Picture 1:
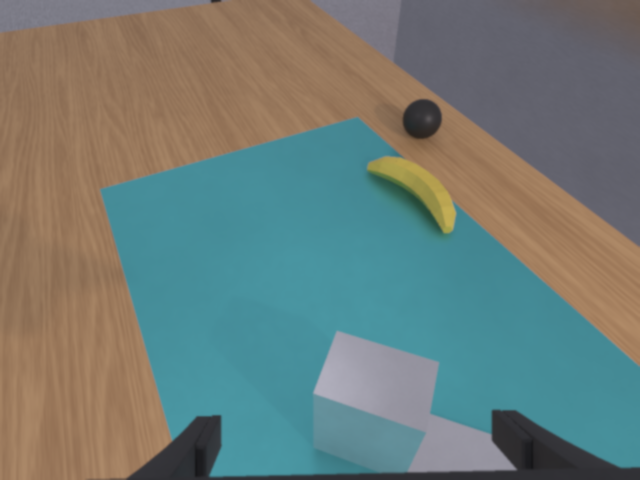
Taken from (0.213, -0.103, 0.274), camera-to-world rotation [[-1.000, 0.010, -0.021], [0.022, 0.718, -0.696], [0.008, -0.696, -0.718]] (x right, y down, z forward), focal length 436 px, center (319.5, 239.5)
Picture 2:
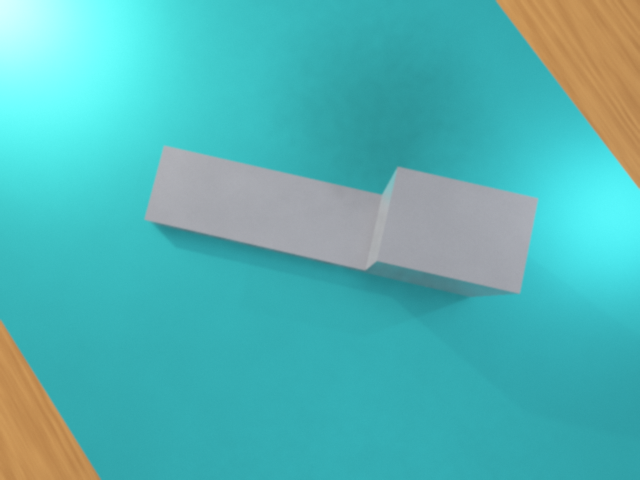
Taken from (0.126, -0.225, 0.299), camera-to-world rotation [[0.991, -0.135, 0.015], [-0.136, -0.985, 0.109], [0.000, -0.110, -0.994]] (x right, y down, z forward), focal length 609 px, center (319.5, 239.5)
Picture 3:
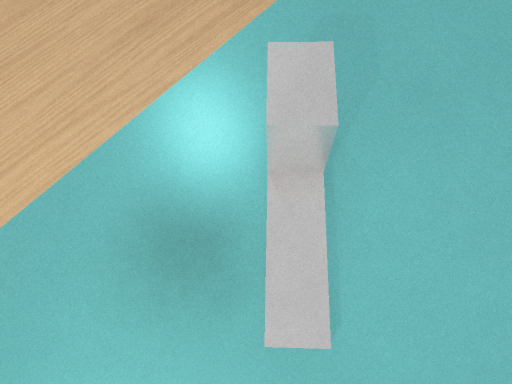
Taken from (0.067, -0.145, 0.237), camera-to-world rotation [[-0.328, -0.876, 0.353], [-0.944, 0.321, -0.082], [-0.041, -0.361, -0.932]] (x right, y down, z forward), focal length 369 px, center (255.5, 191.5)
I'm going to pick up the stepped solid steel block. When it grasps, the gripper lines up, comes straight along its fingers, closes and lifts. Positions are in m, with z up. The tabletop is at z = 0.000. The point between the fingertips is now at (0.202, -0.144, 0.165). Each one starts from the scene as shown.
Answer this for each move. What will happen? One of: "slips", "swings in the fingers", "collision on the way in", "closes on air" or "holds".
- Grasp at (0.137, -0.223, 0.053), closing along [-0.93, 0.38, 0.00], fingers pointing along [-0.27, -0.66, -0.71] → collision on the way in
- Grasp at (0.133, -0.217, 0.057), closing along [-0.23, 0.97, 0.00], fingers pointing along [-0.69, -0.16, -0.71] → slips
